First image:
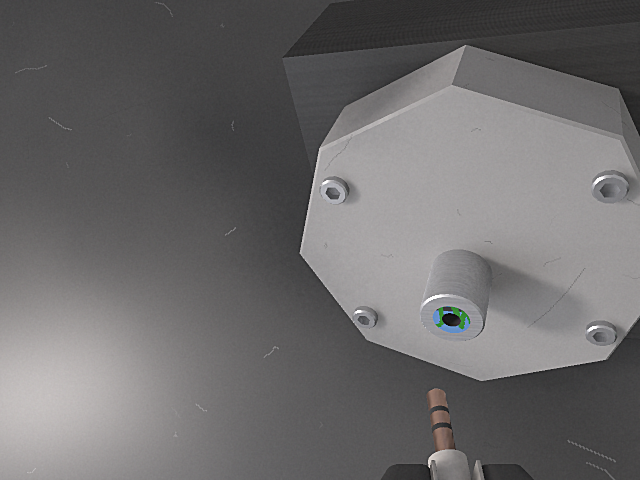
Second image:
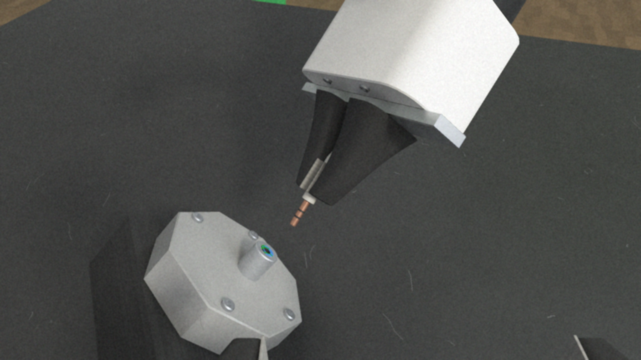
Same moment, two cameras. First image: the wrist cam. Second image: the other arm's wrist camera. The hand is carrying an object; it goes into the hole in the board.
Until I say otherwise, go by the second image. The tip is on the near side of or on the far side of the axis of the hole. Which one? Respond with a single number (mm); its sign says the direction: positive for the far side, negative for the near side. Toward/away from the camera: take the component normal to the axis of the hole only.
0.3
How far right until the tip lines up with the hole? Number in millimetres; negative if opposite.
-0.5
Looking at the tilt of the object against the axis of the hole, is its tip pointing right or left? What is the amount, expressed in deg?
right, 11°
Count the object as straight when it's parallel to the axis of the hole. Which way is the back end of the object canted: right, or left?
It's canted left.
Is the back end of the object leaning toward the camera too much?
No
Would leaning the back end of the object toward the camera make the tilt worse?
No
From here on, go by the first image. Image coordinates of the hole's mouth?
[451, 319]
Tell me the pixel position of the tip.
[435, 392]
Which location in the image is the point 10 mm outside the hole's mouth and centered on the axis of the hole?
[443, 355]
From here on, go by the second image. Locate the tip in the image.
[292, 225]
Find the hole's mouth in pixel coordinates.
[267, 250]
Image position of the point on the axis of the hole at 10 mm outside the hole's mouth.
[280, 237]
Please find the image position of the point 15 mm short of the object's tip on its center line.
[308, 198]
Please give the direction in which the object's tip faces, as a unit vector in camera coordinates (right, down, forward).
[-0.53, 0.85, 0.00]
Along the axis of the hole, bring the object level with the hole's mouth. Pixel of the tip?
[268, 251]
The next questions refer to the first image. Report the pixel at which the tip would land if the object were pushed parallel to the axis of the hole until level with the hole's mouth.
[450, 321]
